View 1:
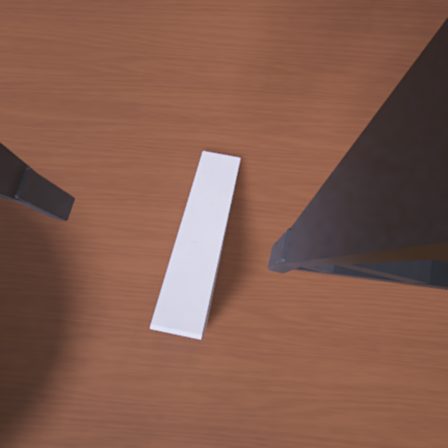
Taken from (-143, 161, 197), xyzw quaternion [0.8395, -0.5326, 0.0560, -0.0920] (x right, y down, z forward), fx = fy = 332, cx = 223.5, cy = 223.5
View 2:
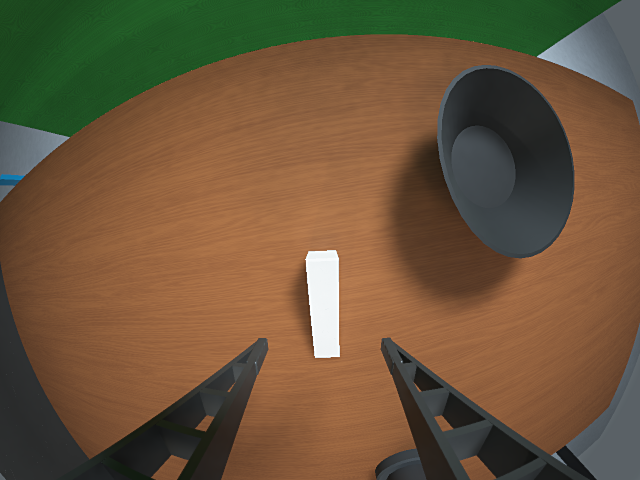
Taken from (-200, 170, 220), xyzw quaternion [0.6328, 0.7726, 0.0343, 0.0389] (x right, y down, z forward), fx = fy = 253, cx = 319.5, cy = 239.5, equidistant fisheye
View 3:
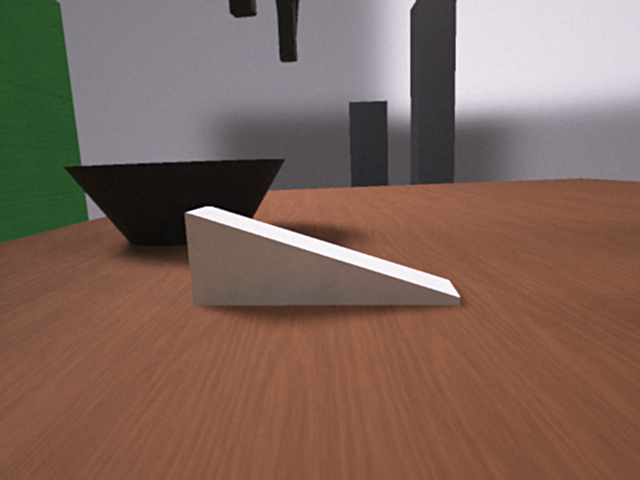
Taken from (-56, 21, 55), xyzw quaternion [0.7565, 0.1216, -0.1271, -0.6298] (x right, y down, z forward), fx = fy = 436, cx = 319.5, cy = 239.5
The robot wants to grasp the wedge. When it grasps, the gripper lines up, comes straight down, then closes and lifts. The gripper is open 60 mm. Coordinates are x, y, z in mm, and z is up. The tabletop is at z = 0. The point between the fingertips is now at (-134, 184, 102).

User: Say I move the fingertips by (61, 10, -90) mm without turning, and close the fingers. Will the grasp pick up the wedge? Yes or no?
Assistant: No
